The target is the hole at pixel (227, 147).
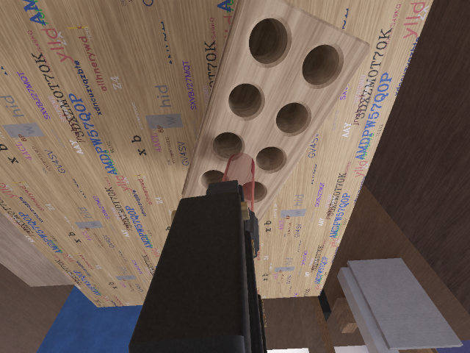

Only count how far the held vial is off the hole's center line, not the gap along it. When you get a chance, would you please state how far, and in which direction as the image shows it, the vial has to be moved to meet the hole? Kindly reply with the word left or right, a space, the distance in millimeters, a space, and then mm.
left 9.2 mm
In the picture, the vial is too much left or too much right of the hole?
Too much right
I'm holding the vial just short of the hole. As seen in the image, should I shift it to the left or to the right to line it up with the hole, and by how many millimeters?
To the left, 9.2 mm
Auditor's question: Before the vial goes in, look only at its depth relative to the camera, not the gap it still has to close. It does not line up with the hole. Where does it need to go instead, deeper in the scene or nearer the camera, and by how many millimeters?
Nearer the camera, 10.4 mm
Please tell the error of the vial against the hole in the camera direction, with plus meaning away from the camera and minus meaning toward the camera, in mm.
+10.4 mm
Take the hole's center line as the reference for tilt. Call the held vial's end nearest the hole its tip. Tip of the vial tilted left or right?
Right
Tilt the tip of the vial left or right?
Left
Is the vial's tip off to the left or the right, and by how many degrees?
The right, 6°
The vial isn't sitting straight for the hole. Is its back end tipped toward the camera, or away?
Toward
